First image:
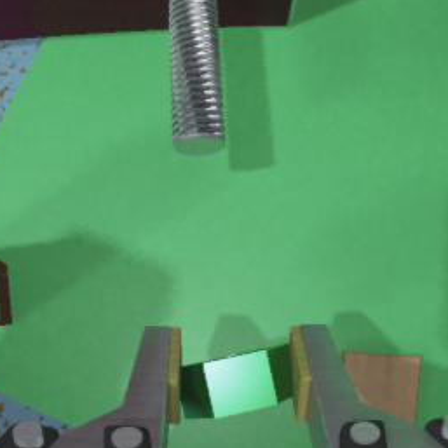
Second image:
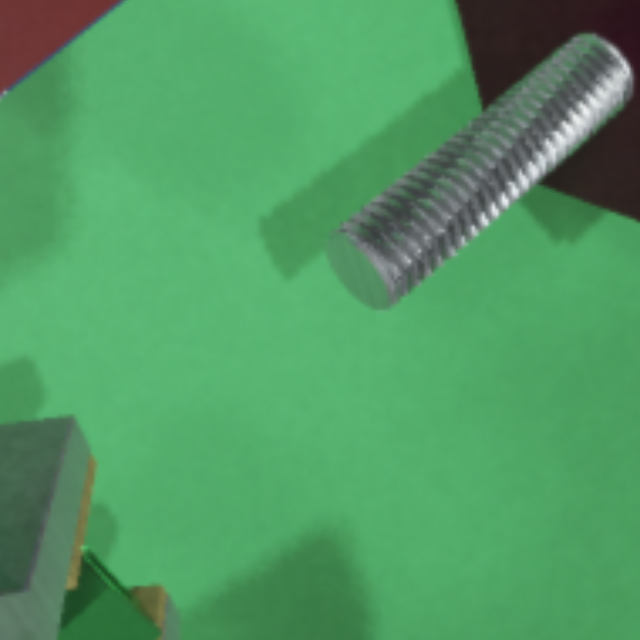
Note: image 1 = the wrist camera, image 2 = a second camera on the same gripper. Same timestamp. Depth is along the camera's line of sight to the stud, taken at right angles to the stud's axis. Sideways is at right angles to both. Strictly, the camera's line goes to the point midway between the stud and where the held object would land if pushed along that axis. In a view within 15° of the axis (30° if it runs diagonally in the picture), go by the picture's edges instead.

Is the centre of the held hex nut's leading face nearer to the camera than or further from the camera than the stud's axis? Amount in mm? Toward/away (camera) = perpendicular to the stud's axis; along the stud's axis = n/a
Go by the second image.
Nearer, 0.7 mm

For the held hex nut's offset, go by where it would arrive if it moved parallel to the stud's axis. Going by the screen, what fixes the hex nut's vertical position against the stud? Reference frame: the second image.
Bring it higher

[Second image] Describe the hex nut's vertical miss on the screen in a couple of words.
Too far down

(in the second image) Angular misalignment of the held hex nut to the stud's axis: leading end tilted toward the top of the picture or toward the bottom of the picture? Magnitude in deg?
Up, 5 deg

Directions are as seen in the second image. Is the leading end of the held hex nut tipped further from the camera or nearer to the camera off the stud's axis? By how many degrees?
Nearer, 9 deg

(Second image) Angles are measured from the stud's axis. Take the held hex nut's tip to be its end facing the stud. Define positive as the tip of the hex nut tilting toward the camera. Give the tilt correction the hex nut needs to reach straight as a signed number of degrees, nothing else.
-9
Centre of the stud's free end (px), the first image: (199, 147)
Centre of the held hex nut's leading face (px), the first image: (231, 355)
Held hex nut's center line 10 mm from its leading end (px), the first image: (242, 406)
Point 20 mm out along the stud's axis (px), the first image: (203, 236)
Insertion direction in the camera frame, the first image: [-0.04, -0.93, 0.36]
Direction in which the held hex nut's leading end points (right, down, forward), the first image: [-0.20, -0.93, 0.32]
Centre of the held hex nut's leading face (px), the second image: (92, 558)
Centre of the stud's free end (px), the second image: (356, 274)
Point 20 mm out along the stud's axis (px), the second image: (228, 375)
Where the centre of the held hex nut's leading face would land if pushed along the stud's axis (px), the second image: (395, 317)
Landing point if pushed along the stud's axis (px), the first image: (220, 136)

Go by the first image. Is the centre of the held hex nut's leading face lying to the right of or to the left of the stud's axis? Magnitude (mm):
Right, 4.5 mm

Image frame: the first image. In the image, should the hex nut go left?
Yes
